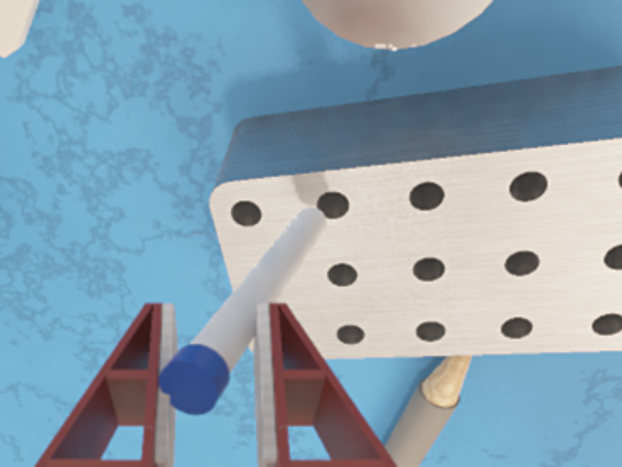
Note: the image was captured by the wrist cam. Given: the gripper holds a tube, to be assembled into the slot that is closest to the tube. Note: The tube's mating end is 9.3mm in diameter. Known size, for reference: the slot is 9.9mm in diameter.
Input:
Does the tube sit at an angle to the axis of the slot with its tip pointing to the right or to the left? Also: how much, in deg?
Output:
right, 11°
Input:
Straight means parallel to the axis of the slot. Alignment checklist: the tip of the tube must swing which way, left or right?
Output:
left
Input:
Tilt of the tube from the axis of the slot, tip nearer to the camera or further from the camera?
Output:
further
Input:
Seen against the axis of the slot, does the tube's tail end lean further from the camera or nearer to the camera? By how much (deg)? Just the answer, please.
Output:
nearer, 14°
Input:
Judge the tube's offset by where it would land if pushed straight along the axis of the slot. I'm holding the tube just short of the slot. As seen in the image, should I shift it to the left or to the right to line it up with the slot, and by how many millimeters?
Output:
To the right, 5.5 mm
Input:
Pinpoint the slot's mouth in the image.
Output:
(332, 205)
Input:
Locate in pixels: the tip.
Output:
(312, 222)
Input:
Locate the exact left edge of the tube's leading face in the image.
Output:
(298, 219)
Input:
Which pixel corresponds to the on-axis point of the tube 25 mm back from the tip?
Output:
(288, 253)
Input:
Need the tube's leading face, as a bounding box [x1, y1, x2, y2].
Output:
[297, 208, 326, 235]
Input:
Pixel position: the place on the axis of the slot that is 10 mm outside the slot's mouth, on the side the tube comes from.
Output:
(331, 224)
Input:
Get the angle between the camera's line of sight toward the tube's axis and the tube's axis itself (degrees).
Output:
23°
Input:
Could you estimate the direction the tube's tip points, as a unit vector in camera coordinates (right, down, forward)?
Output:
[0.36, -0.43, 0.82]
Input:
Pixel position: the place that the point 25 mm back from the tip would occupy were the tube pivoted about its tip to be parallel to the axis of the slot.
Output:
(304, 276)
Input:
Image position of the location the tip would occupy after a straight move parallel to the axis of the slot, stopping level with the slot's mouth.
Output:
(314, 204)
